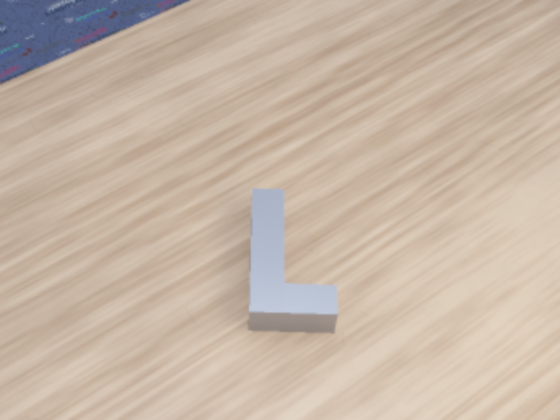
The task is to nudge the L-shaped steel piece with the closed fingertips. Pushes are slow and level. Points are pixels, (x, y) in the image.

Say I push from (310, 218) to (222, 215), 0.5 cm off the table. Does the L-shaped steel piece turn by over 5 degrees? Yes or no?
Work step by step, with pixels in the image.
In the image, it goes mostly left.
The center of mass is at (277, 269). Projected to the push's height, it's at (276, 274).
The push's line passes above the center of mass.
Pushing left, above the center of mass, turns it counterclockwise.
Answer: Yes
